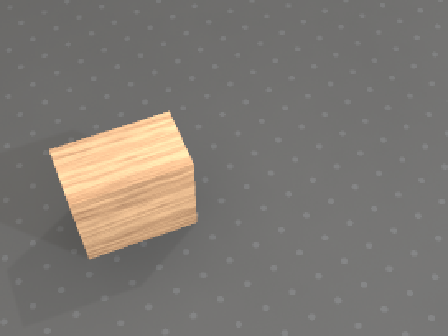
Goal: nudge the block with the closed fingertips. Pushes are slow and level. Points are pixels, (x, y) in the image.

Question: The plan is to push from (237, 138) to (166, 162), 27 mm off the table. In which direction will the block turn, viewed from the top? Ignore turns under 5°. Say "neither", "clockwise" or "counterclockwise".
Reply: neither
